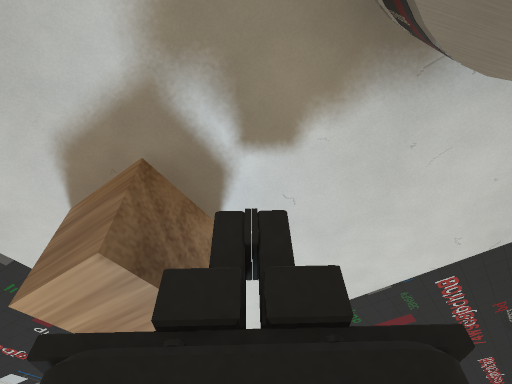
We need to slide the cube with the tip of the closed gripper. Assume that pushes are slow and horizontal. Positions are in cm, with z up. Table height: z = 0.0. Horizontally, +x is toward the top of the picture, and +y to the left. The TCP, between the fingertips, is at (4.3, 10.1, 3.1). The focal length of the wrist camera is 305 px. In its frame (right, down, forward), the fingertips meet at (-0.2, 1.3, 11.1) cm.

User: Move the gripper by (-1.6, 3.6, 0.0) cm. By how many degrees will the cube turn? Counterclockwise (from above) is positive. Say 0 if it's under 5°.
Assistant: 0

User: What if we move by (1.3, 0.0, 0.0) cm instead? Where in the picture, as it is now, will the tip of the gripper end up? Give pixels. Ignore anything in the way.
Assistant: (251, 201)

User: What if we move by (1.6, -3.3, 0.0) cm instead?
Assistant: (349, 193)
